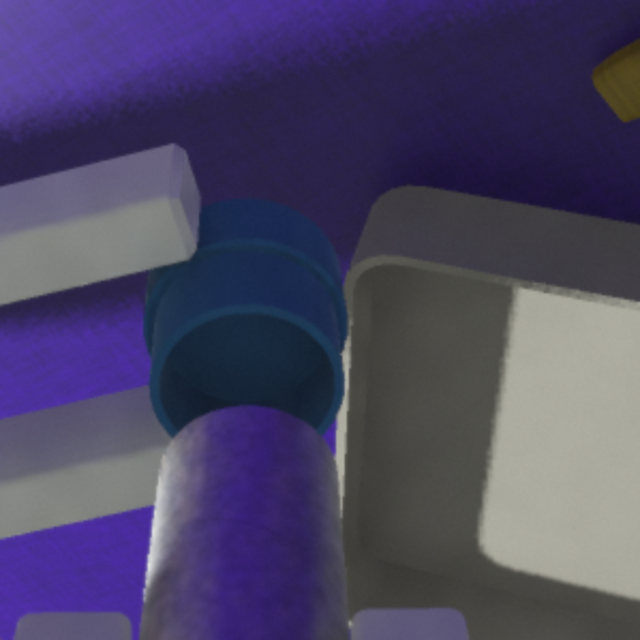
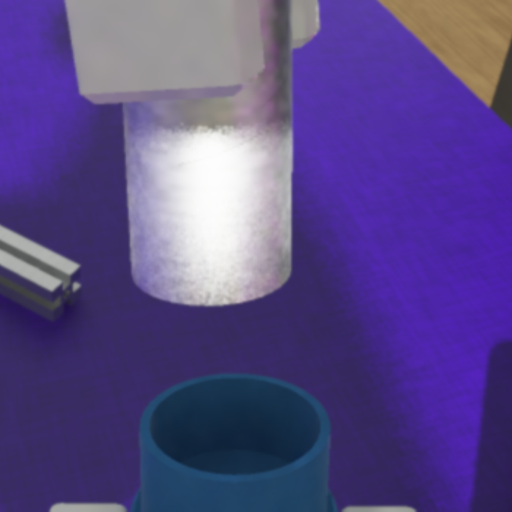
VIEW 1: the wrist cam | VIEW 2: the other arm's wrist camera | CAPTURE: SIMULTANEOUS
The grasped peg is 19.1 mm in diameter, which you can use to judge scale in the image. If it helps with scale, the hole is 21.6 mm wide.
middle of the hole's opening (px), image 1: [247, 387]
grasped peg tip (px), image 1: [248, 479]
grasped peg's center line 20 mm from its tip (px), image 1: [245, 622]
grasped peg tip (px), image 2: [211, 269]
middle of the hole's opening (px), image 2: [235, 421]
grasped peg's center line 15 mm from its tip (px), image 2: [208, 150]
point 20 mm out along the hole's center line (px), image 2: [237, 275]
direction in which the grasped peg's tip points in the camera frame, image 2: [0.01, 0.95, 0.30]
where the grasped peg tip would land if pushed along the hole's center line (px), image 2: [211, 418]
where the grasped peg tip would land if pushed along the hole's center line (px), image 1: [246, 366]
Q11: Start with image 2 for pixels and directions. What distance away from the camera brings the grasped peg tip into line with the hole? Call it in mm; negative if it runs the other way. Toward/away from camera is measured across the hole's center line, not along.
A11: -1
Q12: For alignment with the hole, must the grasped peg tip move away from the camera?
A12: no
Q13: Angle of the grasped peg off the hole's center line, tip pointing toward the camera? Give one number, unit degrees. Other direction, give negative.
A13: -1
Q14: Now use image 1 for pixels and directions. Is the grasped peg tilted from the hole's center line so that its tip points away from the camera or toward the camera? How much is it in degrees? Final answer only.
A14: away, 1°
